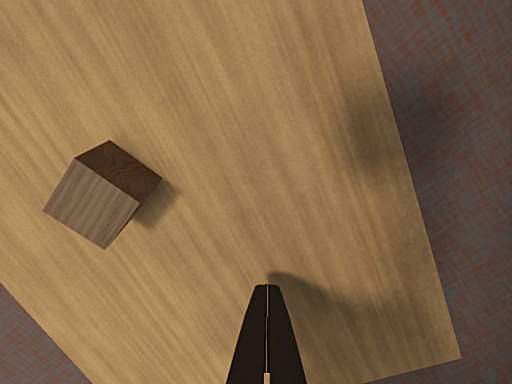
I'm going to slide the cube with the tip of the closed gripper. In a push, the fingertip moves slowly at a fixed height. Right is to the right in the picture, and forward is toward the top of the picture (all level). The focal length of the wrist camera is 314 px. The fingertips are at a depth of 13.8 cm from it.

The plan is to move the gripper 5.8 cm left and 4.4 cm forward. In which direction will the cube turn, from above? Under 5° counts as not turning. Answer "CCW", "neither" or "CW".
CCW

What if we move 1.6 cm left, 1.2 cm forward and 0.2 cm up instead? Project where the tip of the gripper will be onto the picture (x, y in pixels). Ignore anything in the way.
[230, 268]

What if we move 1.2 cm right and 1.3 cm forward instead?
[296, 262]

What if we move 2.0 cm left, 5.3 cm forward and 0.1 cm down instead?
[215, 172]

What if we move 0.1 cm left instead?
[264, 287]

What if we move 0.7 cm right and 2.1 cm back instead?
[280, 323]

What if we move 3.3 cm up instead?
[266, 350]
